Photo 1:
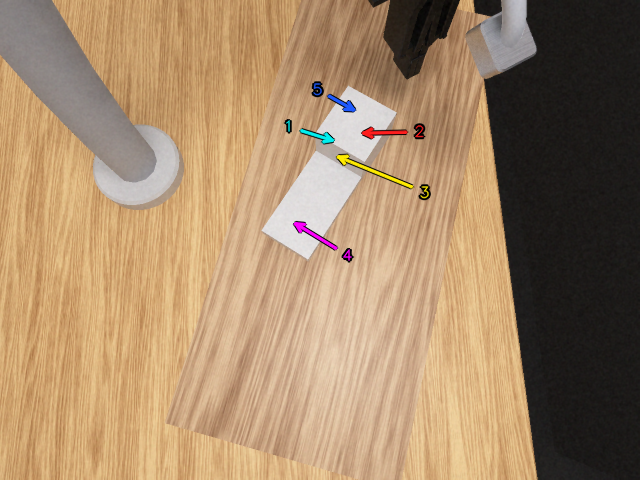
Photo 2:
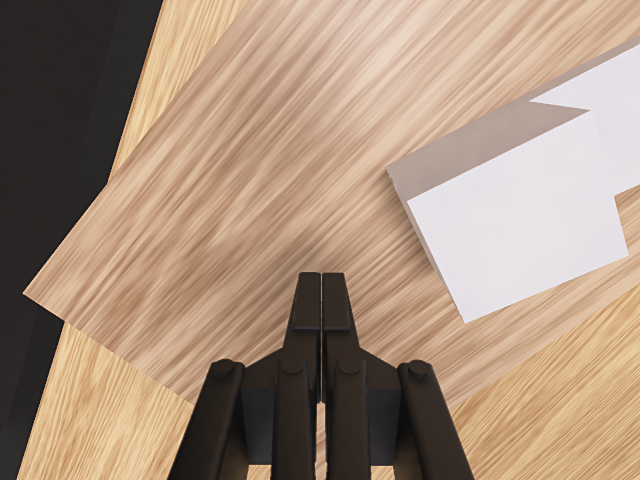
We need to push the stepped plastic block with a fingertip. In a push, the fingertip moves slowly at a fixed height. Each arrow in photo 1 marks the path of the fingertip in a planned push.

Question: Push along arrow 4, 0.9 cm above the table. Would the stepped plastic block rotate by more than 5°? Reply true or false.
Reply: true
